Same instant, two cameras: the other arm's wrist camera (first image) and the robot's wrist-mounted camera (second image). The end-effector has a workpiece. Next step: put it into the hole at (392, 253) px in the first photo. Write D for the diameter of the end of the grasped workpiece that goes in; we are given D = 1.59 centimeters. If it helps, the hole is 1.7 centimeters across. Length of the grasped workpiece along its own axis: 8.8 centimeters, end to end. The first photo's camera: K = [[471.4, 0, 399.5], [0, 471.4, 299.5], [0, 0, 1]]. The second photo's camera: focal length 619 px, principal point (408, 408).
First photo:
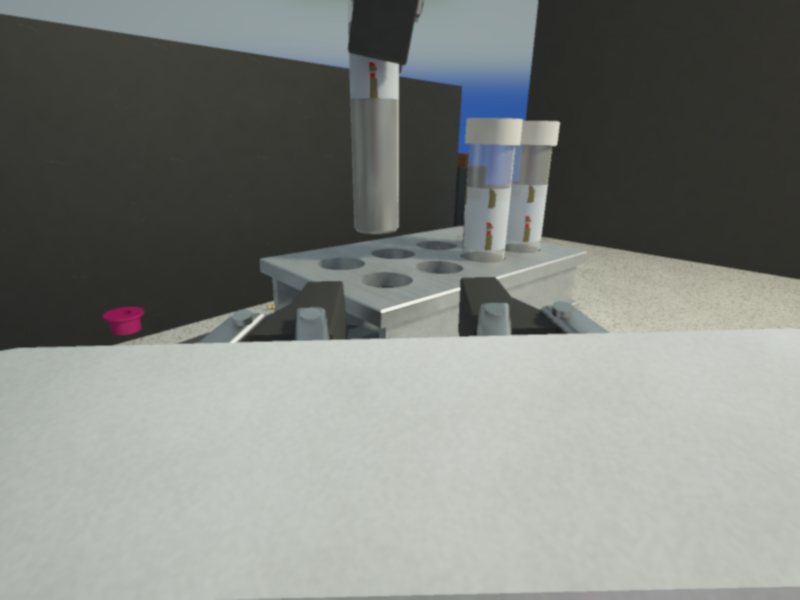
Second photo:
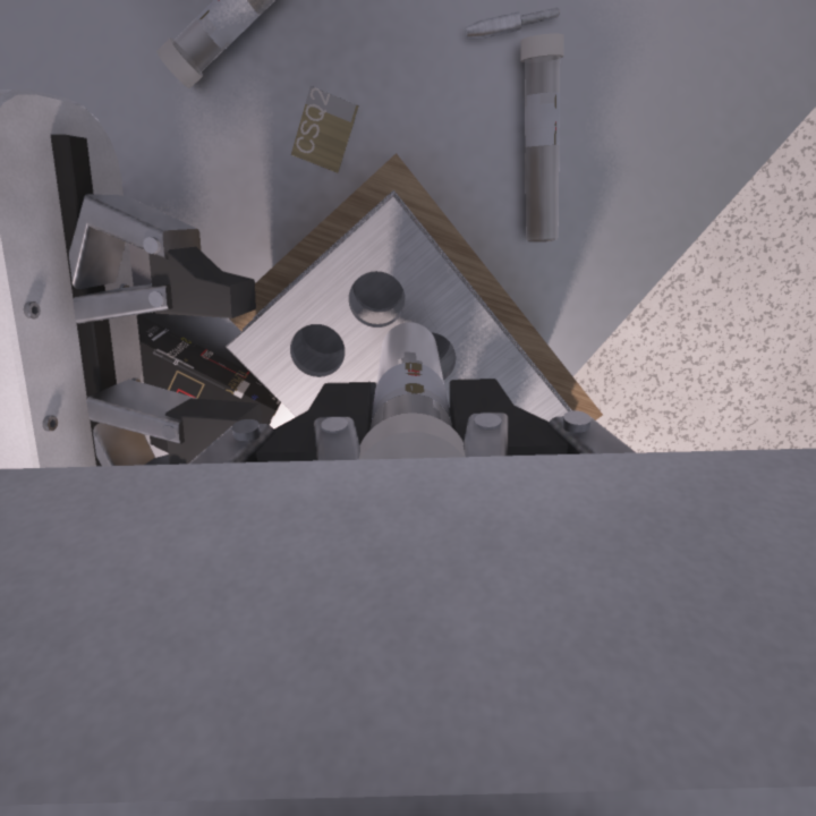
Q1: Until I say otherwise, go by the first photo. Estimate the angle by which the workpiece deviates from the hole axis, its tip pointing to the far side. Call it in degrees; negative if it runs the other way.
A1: 1

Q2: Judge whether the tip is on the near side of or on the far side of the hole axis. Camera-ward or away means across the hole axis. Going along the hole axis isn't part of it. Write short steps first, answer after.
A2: The first photo: tip at (376, 229), hole at (392, 253)
The second photo: tip at (409, 348), hole at (428, 359)
Let g be the gap along the axis, d the offset away from the first photo's camera, and s the offset to the right in the first photo
s ≈ -6.3 mm
In the first photo it looks 8.5 mm out along the axis: 0.97 g + 0.24 d = 8.5
In the second photo it looks -5.0 mm across the axis (right is positive): 0.98 d - 0.19 s = -5.0
Solving: g = 10.3 mm, d = -6.3 mm
Answer: near side

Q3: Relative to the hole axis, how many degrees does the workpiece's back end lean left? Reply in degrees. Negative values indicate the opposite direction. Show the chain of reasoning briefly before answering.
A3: Tip at (376, 229)
50 mm back along its center line: (374, 78)
If it were straight, that would be at (377, 78)
The difference has a component of 3.6 px left
At about 3.05 px/mm, that's 3.6 / 3.05 = 1.2 mm
Its back end leans asin(1.2 / 50) = 1° that way, so its tip points right
Answer: 1

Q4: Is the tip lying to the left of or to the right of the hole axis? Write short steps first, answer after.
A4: Tip at (376, 229), hole at (392, 253)
Gap along the axis ≈ 10.4 mm
Pushed straight in, it lands at (376, 257)
Its miss has a component of 16.6 px left
Scale that way ≈ 2.65 px/mm
Offset = 16.6 / 2.65 = 6.3 mm
Answer: left
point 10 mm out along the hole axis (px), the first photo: (393, 227)
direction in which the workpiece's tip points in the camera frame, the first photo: [0.00, 0.94, 0.35]
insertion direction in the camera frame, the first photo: [-0.02, 0.94, 0.33]
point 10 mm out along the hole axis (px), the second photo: (430, 368)
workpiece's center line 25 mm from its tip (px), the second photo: (409, 372)
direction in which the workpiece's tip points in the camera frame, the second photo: [0.00, -0.34, 0.94]
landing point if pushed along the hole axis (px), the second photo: (408, 339)
